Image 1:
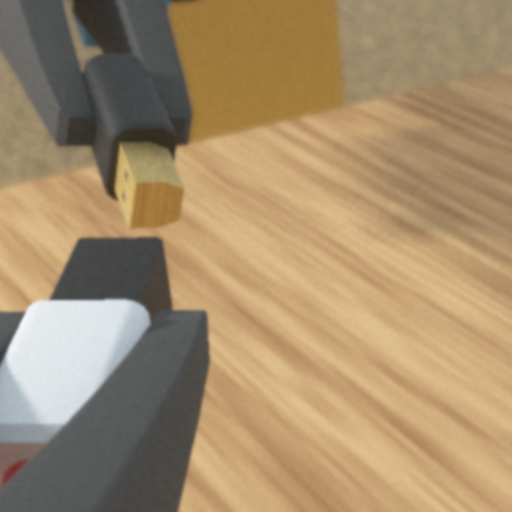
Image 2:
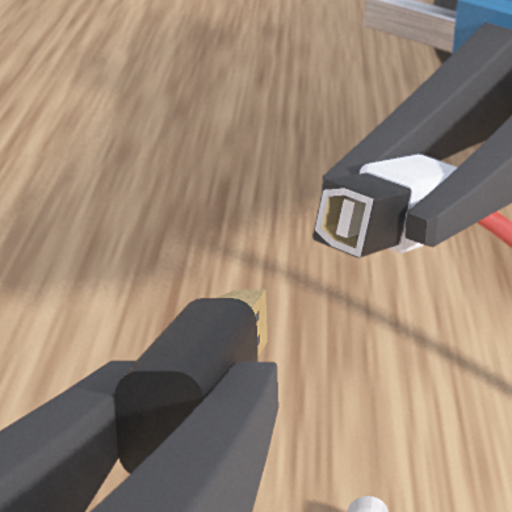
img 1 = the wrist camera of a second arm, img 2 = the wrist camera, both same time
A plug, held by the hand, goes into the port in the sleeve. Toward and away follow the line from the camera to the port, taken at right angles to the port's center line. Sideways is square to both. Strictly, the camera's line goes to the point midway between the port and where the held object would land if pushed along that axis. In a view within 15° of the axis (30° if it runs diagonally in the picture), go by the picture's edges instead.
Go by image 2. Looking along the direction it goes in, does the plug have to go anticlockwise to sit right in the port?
No
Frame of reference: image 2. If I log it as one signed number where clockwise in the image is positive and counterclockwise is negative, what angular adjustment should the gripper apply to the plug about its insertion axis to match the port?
14°
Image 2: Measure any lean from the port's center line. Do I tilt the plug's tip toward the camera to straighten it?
Yes.
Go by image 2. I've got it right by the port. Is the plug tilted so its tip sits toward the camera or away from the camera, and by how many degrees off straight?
Tip away from the camera, 20°
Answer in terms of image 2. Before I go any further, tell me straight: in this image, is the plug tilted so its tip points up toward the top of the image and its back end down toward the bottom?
Yes
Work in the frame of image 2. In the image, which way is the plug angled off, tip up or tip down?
Tip up
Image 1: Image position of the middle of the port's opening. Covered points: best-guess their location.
(125, 275)
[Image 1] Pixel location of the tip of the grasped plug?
(157, 204)
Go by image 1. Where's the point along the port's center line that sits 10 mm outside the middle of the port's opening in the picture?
(144, 228)
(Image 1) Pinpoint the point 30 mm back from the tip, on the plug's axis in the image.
(120, 111)
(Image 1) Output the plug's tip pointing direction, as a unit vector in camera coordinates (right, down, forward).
[0.36, 0.42, -0.84]
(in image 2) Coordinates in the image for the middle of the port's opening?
(342, 219)
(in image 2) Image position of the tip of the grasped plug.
(242, 315)
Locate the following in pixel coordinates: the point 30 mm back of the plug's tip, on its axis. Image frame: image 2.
(182, 396)
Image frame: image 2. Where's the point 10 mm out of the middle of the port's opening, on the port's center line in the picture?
(310, 227)
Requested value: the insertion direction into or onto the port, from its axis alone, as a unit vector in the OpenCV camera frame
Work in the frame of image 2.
[0.42, -0.06, 0.90]
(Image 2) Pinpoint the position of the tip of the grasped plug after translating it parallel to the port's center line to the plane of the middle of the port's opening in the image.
(349, 277)
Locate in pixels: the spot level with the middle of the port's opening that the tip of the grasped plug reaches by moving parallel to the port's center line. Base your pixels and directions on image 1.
(105, 338)
